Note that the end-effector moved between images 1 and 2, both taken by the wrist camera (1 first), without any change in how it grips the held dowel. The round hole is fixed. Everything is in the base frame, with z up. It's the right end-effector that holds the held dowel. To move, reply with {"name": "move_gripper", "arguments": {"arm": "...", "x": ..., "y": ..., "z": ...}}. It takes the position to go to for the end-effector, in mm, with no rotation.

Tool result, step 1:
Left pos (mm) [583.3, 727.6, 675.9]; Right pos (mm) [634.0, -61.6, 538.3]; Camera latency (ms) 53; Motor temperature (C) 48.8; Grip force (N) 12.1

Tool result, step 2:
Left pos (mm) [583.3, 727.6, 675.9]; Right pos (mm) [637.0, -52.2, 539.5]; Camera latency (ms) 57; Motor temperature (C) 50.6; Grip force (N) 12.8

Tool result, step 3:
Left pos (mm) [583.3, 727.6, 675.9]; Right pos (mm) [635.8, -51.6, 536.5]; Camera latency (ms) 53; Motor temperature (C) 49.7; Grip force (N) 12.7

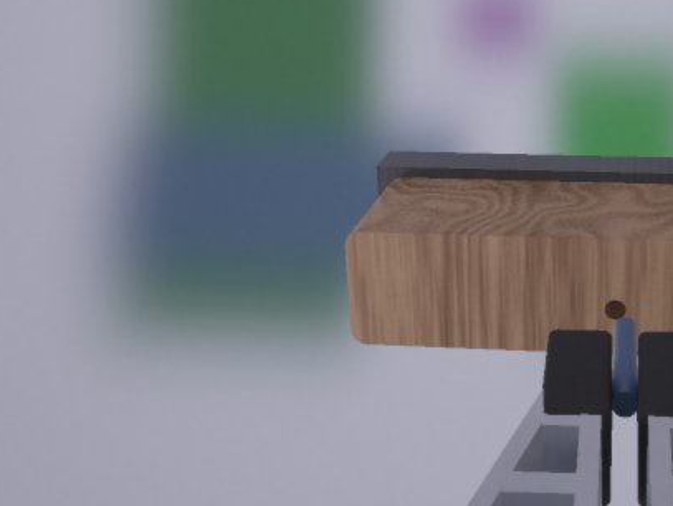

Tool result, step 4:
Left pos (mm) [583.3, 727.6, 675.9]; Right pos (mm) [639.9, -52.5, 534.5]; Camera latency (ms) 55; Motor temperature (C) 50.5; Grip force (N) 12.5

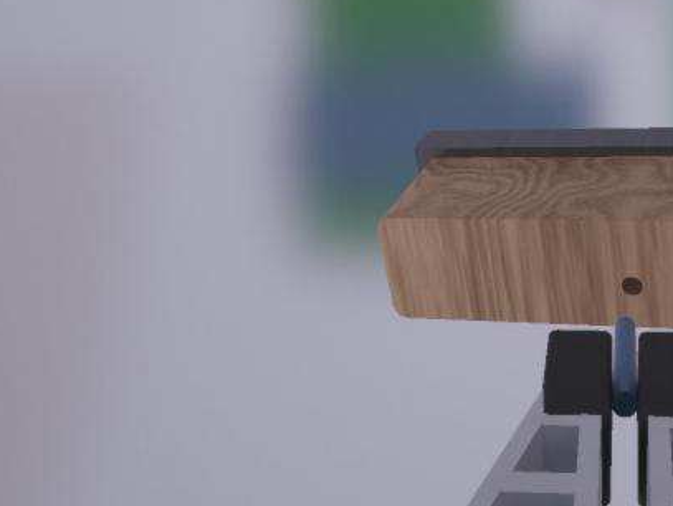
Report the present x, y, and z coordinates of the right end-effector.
[639.9, -52.5, 534.5]

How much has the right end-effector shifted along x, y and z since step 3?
[4.1, -0.9, -2.0]
